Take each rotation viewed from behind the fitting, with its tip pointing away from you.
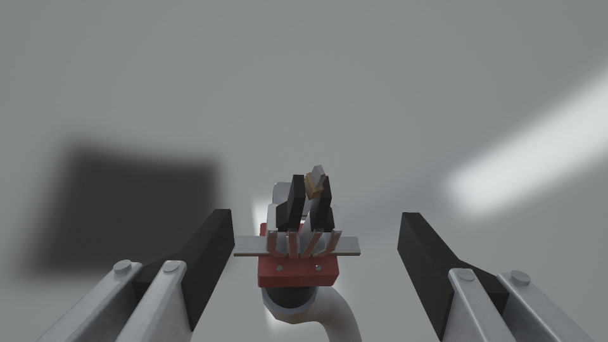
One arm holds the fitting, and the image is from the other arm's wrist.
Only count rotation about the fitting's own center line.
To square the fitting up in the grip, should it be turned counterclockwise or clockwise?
Counterclockwise
